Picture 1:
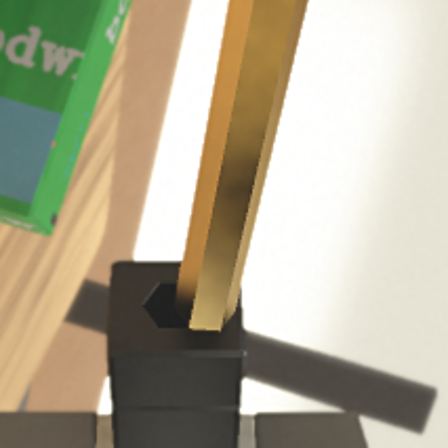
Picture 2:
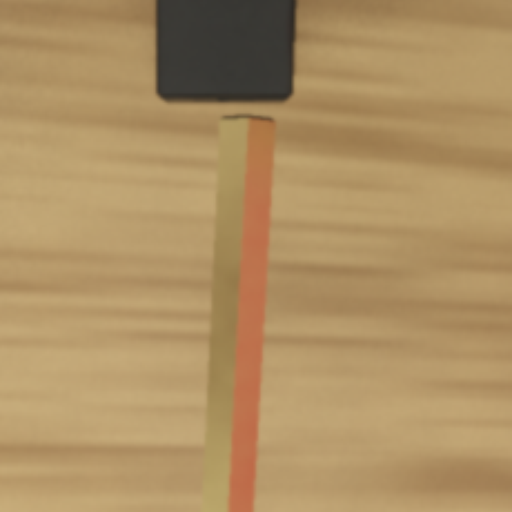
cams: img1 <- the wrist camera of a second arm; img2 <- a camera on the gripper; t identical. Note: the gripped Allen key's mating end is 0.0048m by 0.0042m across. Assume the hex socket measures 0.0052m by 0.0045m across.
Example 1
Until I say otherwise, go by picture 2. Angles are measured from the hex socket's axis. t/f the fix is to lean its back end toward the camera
false
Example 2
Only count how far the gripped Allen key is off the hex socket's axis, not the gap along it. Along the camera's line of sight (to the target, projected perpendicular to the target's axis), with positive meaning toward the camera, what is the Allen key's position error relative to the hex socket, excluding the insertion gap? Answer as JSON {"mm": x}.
{"mm": 2}
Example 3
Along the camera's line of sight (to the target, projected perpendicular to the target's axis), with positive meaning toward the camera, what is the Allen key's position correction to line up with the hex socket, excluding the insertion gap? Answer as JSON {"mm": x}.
{"mm": -2}
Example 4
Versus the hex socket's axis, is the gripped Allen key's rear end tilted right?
no
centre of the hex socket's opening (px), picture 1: (175, 303)
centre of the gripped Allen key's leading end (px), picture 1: (203, 311)
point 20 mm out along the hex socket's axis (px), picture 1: (175, 111)
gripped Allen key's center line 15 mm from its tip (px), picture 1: (233, 166)
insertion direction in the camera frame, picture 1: [0.00, 0.69, 0.72]
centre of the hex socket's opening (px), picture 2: (224, 101)
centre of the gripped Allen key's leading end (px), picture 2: (247, 118)
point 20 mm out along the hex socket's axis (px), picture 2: (220, 361)
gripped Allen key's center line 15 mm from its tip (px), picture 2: (237, 321)
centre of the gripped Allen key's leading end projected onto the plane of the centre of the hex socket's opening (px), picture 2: (248, 100)
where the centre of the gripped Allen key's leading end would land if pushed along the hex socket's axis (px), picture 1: (203, 321)
